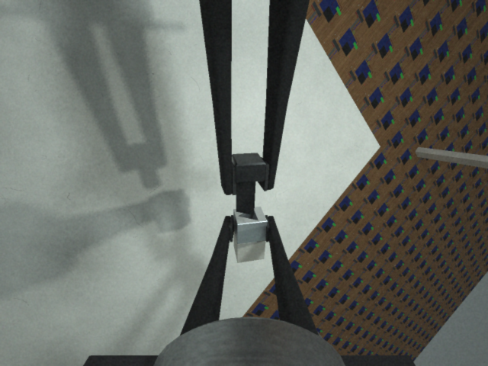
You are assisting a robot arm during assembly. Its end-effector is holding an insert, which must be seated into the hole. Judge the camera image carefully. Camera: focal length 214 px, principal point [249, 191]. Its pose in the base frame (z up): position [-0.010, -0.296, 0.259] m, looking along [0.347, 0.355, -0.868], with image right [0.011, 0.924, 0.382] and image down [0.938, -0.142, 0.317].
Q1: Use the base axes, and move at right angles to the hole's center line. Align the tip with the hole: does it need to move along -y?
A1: No

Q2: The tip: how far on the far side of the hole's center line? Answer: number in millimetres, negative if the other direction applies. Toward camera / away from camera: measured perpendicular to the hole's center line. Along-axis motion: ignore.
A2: -9.0

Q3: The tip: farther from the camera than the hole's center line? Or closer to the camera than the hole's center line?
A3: Closer

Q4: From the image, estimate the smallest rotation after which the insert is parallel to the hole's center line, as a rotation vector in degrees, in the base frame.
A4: [0, 0, 0]

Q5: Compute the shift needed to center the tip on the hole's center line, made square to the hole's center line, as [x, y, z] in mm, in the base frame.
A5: [-1.4, 6.0, -7.1]

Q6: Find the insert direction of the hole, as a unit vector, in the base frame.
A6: [0.98, 0.03, -0.17]

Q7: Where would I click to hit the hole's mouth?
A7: [249, 214]

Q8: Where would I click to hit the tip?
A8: [246, 210]

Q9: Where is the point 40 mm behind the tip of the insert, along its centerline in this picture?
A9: [247, 161]

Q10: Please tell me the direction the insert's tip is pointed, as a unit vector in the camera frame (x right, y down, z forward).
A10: [-0.03, 0.86, 0.51]

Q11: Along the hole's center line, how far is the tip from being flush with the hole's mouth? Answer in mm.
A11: 10.5 mm

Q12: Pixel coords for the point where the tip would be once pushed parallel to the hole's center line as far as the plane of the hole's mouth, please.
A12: [246, 221]

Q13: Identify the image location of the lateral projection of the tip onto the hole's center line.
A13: [250, 204]
